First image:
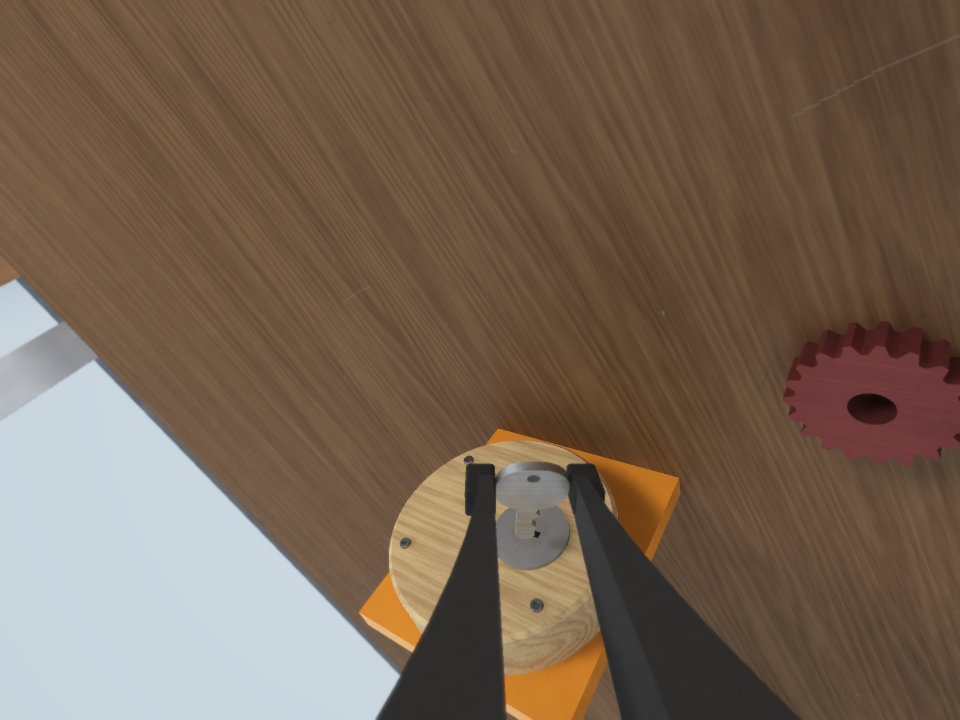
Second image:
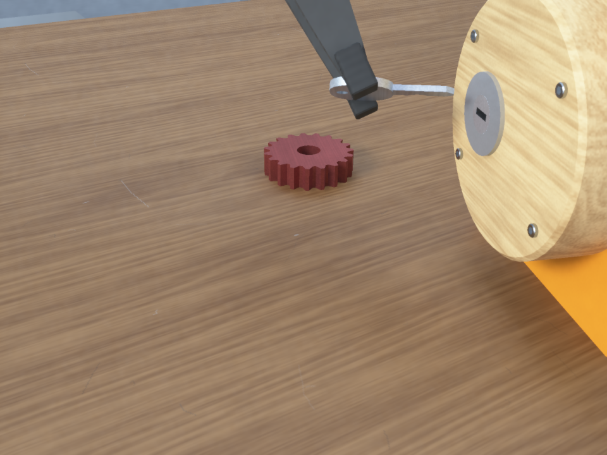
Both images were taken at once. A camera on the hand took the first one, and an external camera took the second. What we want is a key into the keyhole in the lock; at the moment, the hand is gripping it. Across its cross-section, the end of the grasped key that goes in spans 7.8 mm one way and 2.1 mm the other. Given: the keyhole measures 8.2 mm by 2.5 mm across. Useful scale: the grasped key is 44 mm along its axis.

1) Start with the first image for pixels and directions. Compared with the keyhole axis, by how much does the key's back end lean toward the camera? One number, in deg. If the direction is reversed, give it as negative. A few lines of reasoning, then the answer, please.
Tip at (525, 536)
30 mm back along its center line: (531, 490)
If it were straight, that would be at (504, 480)
The difference has a component of 15.6 px toward the camera
At about 2.42 px/mm, that's 15.6 / 2.42 = 6.4 mm
Its back end leans asin(6.4 / 30) = 12° that way, so its tip points away from the camera
So: 12
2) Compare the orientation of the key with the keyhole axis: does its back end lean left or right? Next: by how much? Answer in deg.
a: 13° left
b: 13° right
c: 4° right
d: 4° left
b
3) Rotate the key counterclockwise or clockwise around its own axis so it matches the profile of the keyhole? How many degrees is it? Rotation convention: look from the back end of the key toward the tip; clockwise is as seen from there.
33° clockwise
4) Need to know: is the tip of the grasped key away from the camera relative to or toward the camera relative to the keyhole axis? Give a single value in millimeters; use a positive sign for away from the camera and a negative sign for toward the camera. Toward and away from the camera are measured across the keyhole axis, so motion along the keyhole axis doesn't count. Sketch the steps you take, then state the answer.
The first image: tip at (525, 536), keyhole at (529, 531)
The second image: tip at (453, 92), keyhole at (481, 114)
Let g be the gap along the axis, d the offset away from the first image's camera, and s the offset to the right in the first image
s ≈ -2.0 mm
In the first image it looks -1.0 mm out along the axis: 0.61 g + 0.79 d + 0.01 s = -1.0
In the second image it looks 9.2 mm out along the axis: 0.91 g - 0.18 d + 0.38 s = 9.2
Solving: g = 9.3 mm, d = -8.4 mm
So: -8.4
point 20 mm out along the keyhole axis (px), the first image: (517, 497)
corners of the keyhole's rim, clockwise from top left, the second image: (477, 106), (486, 114), (485, 121), (476, 113)
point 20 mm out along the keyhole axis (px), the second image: (427, 117)
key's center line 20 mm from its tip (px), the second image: (396, 90)
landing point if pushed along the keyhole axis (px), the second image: (478, 90)
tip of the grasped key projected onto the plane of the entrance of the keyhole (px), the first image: (531, 551)
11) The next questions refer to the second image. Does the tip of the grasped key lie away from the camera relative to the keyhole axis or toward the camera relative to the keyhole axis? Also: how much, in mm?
1.9 mm away
